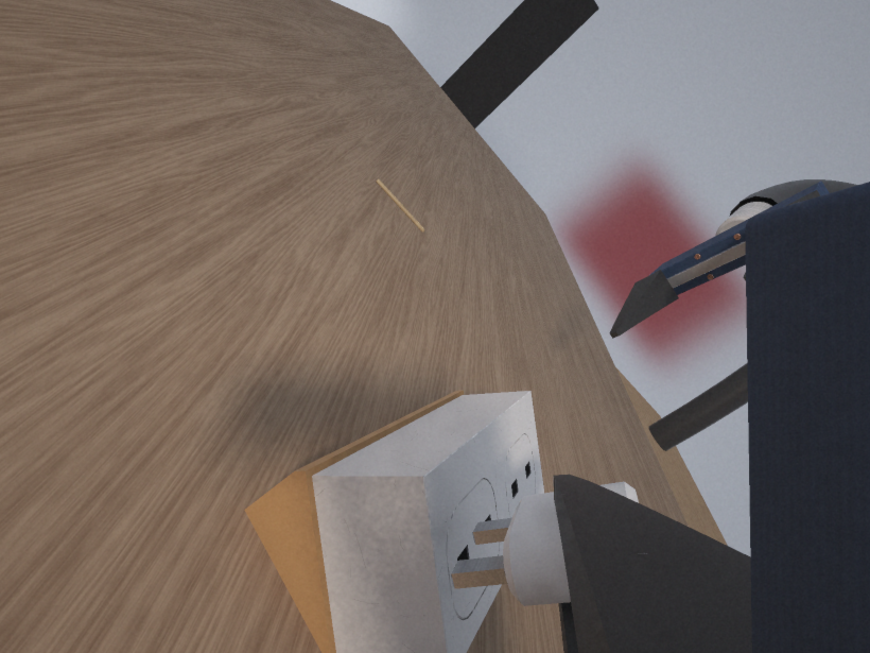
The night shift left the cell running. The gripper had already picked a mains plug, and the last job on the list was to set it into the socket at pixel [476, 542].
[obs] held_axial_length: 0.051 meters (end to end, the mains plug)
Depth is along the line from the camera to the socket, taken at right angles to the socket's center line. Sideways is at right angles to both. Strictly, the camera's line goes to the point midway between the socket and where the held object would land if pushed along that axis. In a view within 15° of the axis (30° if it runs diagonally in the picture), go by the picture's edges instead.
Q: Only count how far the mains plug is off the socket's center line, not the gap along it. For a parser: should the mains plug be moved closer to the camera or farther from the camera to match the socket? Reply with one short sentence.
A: It should be moved farther from the camera.
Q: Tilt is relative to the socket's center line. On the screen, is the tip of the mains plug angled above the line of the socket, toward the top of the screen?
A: No
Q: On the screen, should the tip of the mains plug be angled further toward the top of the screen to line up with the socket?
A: Yes
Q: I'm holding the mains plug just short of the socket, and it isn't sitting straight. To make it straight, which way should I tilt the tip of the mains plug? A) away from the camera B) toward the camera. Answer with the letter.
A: A
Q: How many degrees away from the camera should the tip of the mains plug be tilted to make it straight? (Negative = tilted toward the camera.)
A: 3°
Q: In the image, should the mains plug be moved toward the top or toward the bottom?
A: Top
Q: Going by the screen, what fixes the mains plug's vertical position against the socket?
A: Bring it higher
